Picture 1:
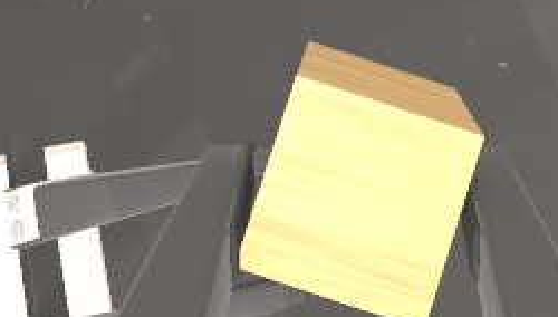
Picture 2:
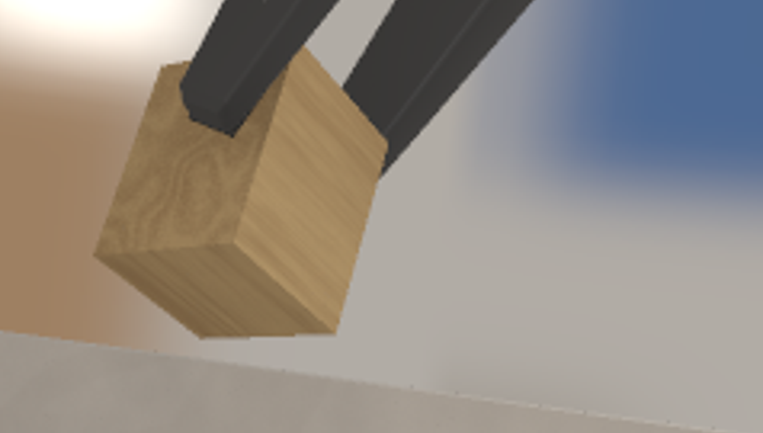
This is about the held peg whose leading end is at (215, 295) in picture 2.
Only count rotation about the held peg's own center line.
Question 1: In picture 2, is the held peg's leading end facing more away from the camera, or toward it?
toward

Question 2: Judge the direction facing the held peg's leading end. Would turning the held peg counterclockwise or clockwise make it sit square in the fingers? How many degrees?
18° clockwise
